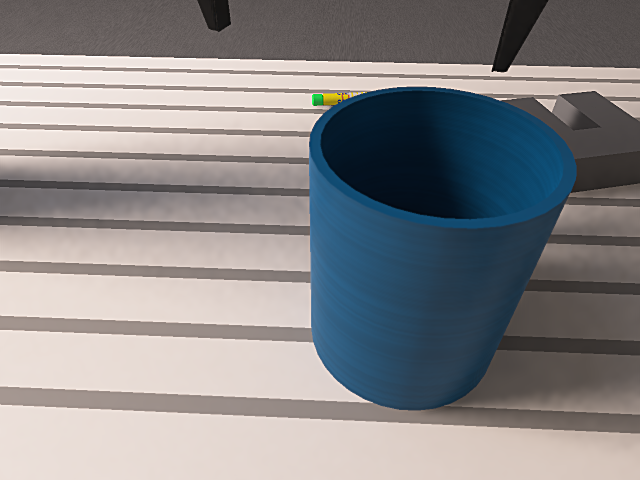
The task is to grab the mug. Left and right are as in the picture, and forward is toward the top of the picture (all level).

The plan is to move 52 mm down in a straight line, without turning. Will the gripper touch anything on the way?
Yes.
